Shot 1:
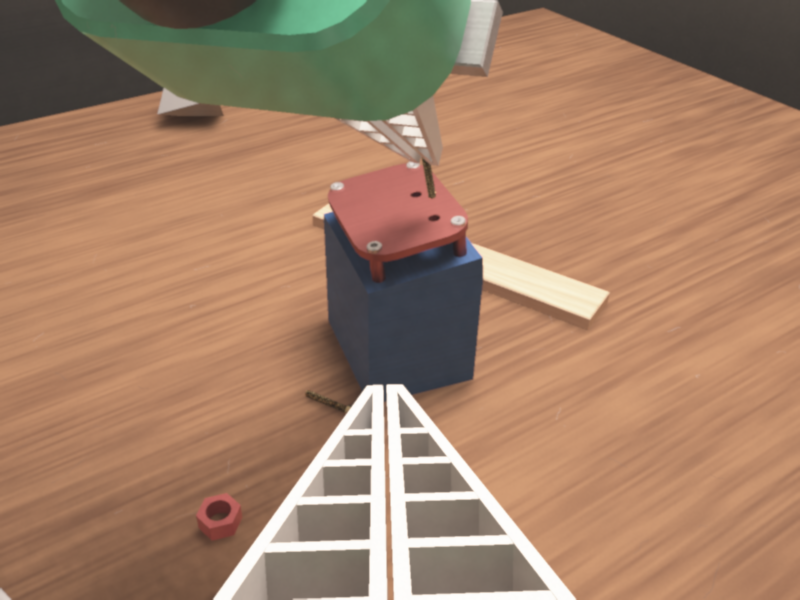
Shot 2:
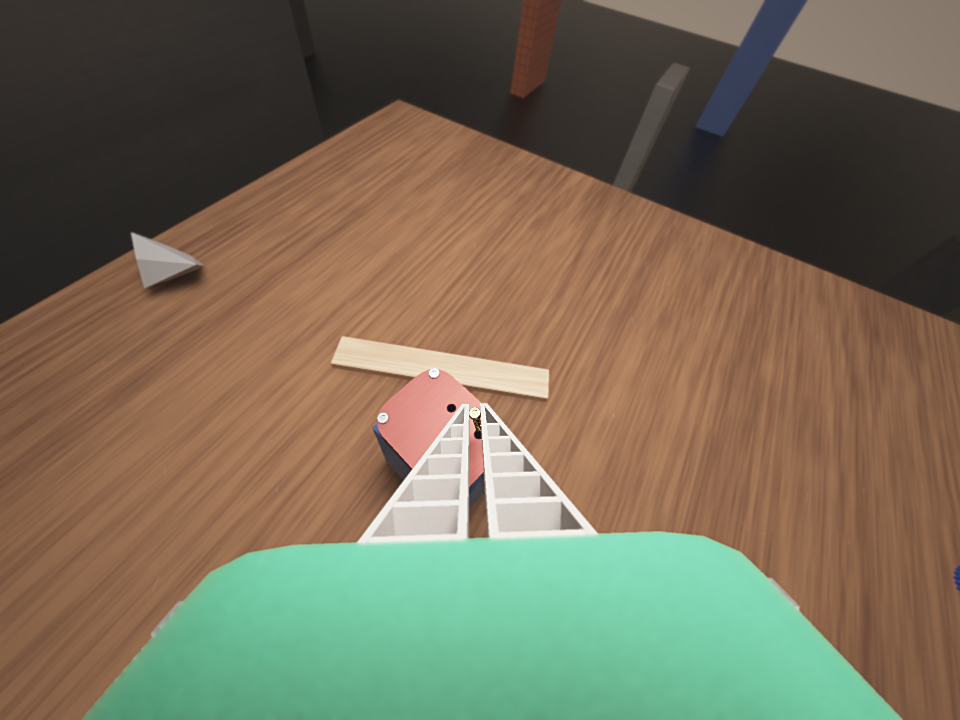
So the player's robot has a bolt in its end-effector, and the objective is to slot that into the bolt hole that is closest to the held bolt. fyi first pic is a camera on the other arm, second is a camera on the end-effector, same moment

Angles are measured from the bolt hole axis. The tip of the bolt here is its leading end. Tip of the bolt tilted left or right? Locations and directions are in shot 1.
Right
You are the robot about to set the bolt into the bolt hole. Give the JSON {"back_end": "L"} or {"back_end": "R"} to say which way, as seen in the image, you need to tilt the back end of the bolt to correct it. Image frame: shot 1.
{"back_end": "R"}
